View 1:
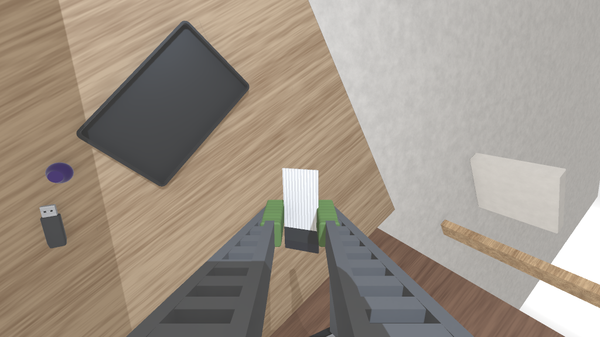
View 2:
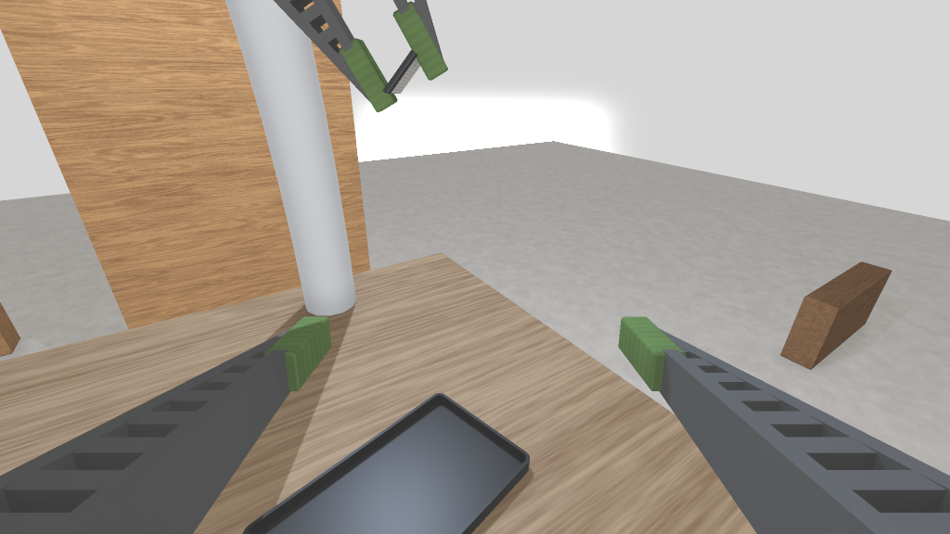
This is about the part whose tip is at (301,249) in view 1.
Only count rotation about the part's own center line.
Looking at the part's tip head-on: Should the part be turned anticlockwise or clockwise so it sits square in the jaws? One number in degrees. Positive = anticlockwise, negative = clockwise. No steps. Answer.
-21
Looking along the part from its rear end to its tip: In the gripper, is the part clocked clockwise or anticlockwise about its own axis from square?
clockwise
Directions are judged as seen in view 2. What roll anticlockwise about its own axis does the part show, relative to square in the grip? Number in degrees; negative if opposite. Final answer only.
+21
